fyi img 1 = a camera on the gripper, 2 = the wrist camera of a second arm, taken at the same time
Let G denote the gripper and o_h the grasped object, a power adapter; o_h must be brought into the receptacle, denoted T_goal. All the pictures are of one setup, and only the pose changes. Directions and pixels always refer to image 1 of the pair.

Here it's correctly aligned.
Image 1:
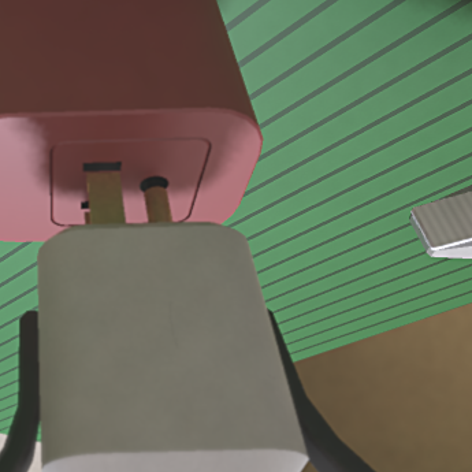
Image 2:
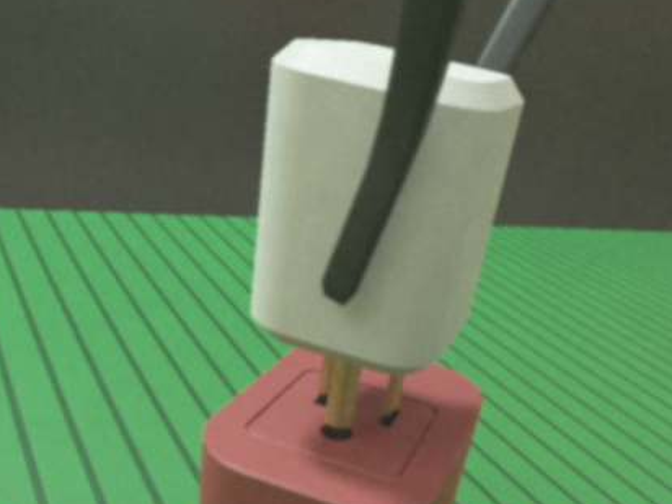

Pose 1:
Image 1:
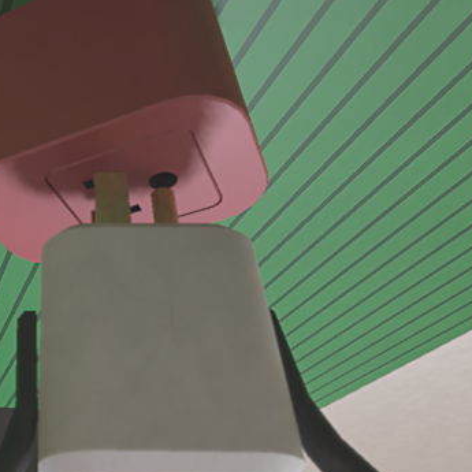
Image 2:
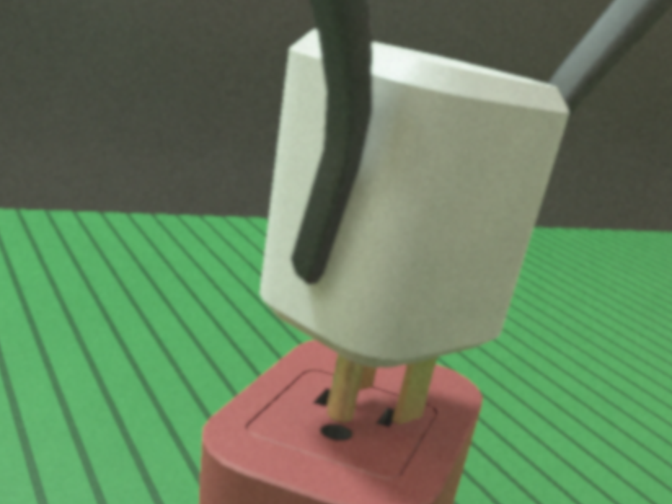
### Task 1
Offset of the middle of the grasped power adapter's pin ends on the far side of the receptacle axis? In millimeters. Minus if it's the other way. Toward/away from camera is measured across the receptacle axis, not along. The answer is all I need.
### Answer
-2.4
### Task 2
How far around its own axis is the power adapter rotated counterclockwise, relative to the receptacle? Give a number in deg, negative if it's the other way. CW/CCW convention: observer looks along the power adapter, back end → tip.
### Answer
-26
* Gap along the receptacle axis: 2.5 mm

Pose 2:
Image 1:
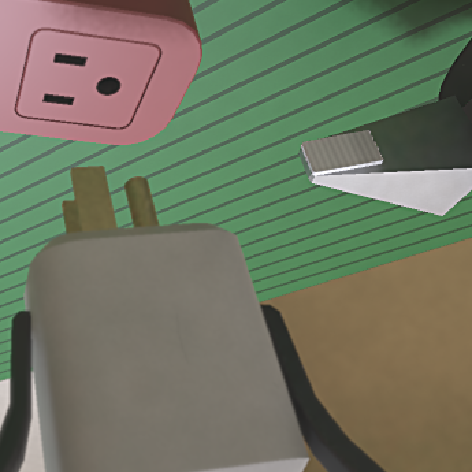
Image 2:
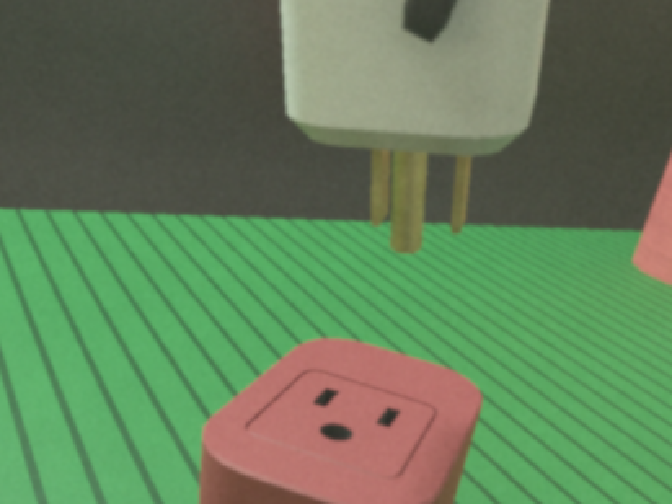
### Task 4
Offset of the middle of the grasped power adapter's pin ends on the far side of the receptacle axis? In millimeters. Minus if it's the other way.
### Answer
-4.8
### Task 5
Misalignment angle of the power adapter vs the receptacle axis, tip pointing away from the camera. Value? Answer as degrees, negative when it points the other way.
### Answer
-9
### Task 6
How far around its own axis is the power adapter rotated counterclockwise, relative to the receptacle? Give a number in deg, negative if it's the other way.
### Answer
6
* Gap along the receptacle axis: 35.0 mm

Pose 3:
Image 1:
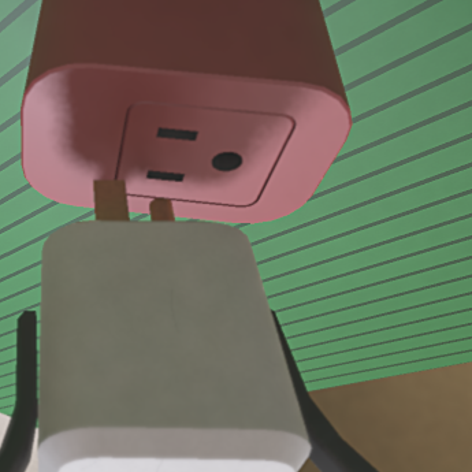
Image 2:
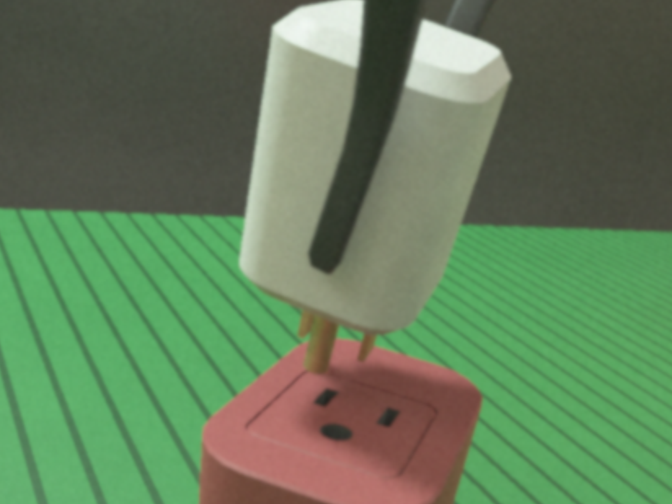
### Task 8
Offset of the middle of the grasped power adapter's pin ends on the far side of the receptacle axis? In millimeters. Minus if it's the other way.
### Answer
7.4
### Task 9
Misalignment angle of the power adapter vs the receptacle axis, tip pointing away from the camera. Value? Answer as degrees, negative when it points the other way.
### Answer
6
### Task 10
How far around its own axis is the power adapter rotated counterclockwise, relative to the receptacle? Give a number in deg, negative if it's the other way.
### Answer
2
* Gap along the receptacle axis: 5.4 mm
